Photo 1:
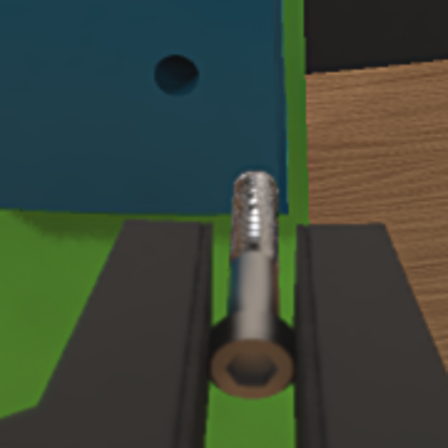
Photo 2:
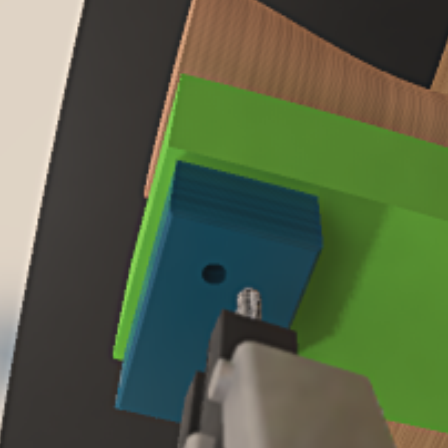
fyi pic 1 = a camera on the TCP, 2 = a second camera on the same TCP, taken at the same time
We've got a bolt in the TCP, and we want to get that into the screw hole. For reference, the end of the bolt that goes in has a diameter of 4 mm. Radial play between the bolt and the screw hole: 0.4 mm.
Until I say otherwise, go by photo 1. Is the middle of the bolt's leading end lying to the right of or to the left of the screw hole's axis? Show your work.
Leading end at (255, 188), screw hole at (176, 75)
Gap along the axis ≈ 16.8 mm
Pushed straight in, it lands at (259, 113)
Its miss has a component of 88.4 px to the right
Scale that way ≈ 9.51 px/mm
Offset = 88.4 / 9.51 = 9.3 mm
Final answer: Right
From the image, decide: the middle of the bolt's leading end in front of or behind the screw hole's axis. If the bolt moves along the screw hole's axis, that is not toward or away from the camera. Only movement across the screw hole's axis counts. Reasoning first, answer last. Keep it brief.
Photo 1: leading end at (255, 188), screw hole at (176, 75)
Photo 2: leading end at (249, 297), screw hole at (214, 274)
Let g be the gap along the axis, d the offset away from photo 1's camera, and s the offset to the right in photo 1
s ≈ 9.3 mm
In photo 1 it looks 8.5 mm out along the axis: 0.4 g + 0.91 d - 0.1 s = 8.5
In photo 2 it looks 3.5 mm out along the axis: 0.58 g + 0.31 d - 0.76 s = 3.5
Solving: g = 16.6 mm, d = 3.1 mm
Final answer: Behind
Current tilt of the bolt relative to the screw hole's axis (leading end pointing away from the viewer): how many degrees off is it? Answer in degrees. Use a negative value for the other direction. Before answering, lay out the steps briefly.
Leading end at (255, 188)
20 mm back along its center line: (253, 307)
If it were straight, that would be at (247, 314)
The difference has a component of 7.4 px toward the viewer
At about 10.49 px/mm, that's 7.4 / 10.49 = 0.7 mm
Its back end leans asin(0.7 / 20) = 2° that way, so its leading end points away from the viewer
Final answer: 2
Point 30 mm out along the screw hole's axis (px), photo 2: (206, 380)
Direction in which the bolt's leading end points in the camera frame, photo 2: [0.08, -0.59, 0.80]
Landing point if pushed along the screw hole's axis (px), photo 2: (250, 243)
